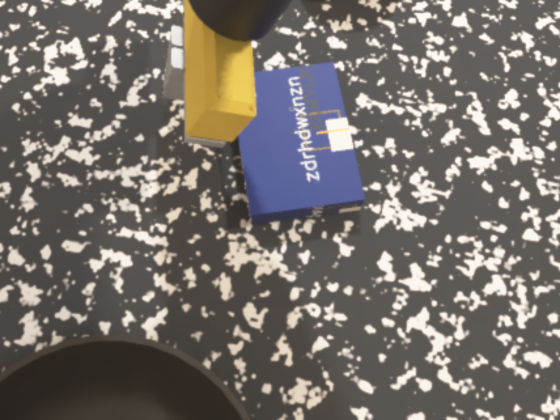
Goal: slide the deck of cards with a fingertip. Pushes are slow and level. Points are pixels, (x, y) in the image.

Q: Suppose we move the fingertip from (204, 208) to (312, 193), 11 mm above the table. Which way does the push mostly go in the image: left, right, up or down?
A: right

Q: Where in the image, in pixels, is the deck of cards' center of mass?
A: (293, 141)

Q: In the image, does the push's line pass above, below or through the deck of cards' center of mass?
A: Below it

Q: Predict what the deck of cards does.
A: It slides, and turns counterclockwise by about 40° (seen from above).
